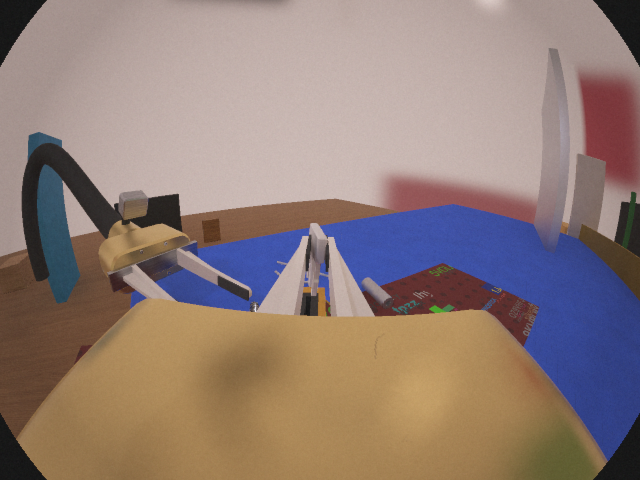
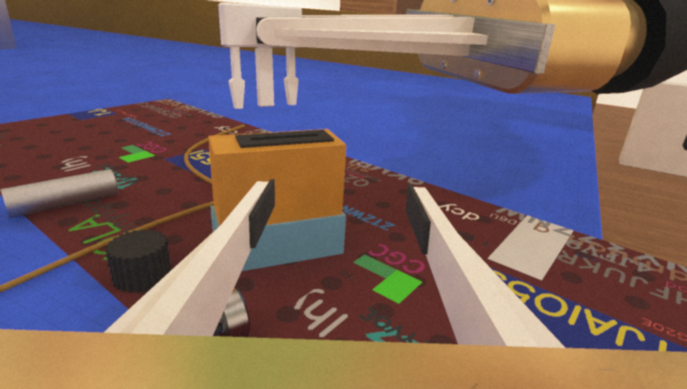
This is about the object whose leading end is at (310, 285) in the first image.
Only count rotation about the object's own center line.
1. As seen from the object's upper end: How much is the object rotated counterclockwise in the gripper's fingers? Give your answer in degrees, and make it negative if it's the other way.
+10
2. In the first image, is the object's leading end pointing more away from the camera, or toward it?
Away
